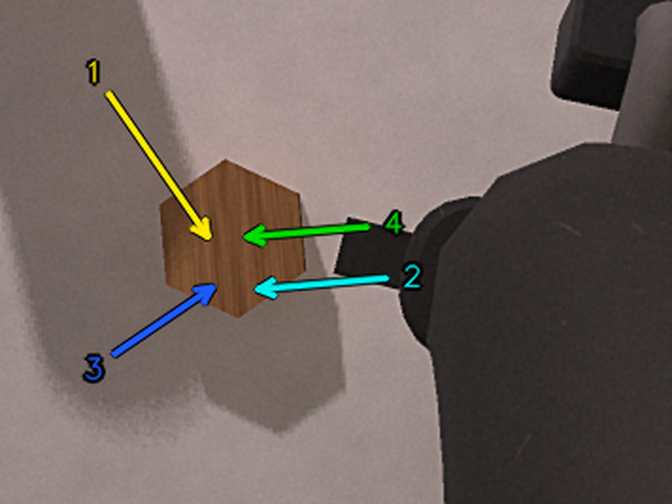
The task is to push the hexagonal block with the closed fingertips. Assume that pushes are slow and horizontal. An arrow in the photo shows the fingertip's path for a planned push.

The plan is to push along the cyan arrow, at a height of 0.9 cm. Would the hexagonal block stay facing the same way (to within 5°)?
No
